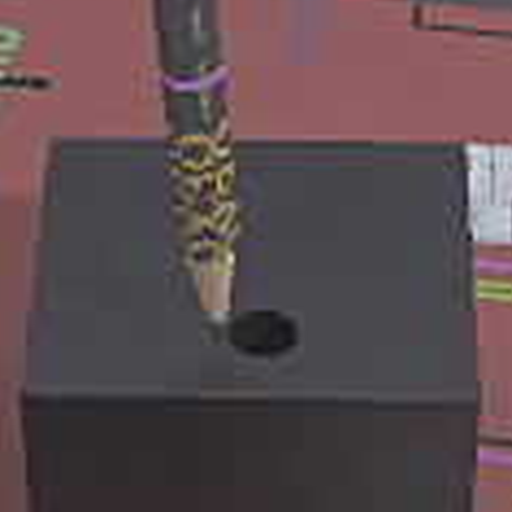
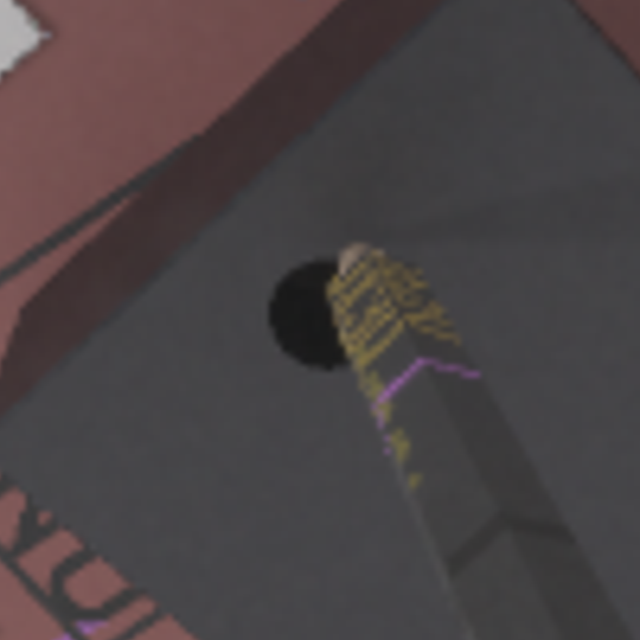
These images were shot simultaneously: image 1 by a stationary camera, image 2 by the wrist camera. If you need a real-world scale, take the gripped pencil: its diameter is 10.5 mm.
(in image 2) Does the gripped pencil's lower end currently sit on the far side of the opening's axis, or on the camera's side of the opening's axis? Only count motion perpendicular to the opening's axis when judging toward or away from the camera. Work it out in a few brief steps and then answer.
Image 2: leading end at [351, 246], opening at [327, 315]
Image 1: leading end at [219, 340], opening at [263, 333]
Let g be the gap along the axis, d the offset away from image 2's camera, and s the offset to the right in image 2
s ≈ 3.3 mm
In image 2 it looks -7.2 mm out along the axis: 0.3 g + 0.95 d - 0.02 s = -7.2
In image 1 it looks -1.1 mm out along the axis: 0.75 g + 0.51 d + 0.43 s = -1.1
Solving: g = 2.2 mm, d = -8.2 mm
Answer: Camera's side
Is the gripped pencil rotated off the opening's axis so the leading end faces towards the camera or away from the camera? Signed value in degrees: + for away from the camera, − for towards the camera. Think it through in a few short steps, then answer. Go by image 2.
If it were straight, the gripped pencil would be seen about 16° from end-on
It's seen about 16° from end-on
Its back end leans 16 - 16 = 0°
Answer: 0
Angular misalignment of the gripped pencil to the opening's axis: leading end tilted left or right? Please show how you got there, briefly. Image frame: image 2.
Leading end at [351, 246]
50 mm back along its center line: [424, 394]
If it were straight, that would be at [370, 401]
The difference has a component of 54.7 px right
At about 11.67 px/mm, that's 54.7 / 11.67 = 4.7 mm
Its back end leans asin(4.7 / 50) = 5° that way, so its leading end points left
Answer: Left
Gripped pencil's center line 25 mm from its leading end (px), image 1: [207, 225]
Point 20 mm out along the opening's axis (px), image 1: [263, 247]
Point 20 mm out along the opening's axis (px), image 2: [331, 374]
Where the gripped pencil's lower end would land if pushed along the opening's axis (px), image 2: [351, 241]
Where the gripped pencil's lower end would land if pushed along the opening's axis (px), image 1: [219, 348]
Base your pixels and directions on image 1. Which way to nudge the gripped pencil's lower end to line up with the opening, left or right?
Right
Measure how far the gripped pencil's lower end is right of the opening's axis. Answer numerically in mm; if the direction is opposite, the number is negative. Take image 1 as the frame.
-7.8
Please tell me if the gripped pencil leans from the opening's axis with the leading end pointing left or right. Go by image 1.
Right
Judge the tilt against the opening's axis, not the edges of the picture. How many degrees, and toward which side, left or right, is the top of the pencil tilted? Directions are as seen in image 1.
4 degrees, left
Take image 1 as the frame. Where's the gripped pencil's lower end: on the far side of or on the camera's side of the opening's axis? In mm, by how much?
4.0 mm to the camera's side
